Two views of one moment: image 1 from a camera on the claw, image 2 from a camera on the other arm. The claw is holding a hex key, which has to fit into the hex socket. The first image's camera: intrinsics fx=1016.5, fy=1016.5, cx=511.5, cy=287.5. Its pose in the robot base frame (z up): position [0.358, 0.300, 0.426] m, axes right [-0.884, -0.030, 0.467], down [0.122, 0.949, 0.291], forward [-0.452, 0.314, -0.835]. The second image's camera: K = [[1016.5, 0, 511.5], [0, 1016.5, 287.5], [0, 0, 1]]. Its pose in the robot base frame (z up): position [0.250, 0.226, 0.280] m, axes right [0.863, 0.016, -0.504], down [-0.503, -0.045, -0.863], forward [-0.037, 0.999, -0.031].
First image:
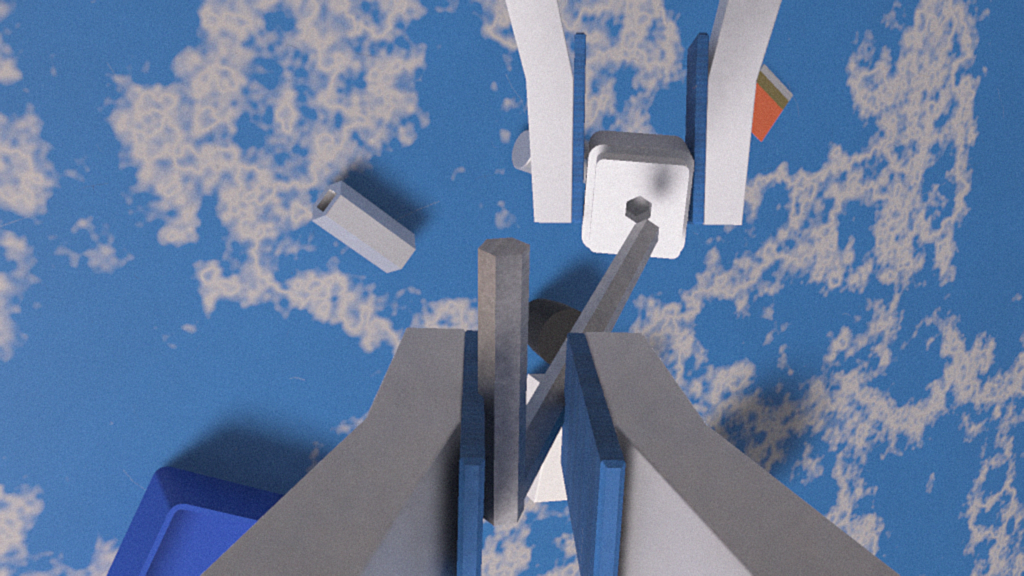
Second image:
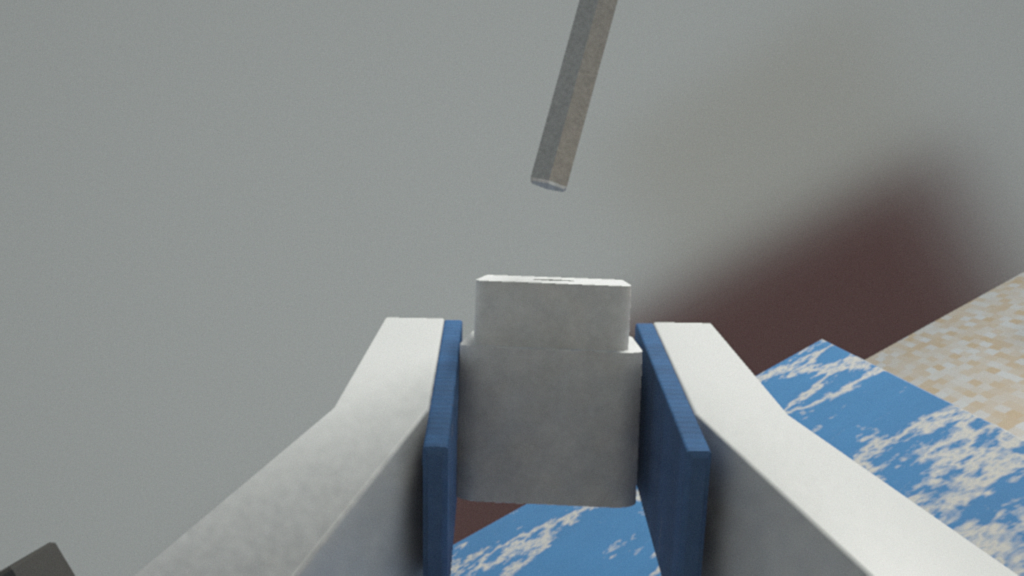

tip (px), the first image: (646, 231)
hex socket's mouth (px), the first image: (638, 209)
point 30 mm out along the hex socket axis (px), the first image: (646, 254)
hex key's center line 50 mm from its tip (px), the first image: (575, 360)
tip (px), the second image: (547, 186)
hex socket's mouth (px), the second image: (553, 280)
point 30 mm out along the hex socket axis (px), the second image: (563, 22)
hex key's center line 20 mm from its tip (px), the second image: (591, 26)
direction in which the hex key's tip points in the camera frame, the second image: [-0.26, 0.96, -0.06]
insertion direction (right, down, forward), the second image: [-0.04, 1.00, 0.05]
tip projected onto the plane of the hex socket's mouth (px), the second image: (544, 279)
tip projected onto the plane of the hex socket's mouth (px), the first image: (643, 216)
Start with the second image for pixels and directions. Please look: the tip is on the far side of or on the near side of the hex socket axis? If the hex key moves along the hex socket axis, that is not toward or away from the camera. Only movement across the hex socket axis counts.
far side
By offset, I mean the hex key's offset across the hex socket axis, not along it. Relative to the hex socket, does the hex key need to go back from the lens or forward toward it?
Forward toward the lens, 1.3 mm.
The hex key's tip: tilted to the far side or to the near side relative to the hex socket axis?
near side
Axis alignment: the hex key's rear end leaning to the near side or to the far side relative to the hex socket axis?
far side
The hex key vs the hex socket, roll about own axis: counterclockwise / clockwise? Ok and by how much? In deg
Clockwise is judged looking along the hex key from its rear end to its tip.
counterclockwise, 2 degrees
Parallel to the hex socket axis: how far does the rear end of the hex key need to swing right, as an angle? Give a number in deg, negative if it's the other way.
-13
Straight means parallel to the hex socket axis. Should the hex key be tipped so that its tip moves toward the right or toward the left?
Its tip should move toward the right.
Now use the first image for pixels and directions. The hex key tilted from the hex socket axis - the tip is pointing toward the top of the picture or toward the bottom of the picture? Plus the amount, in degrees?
up, 6 degrees
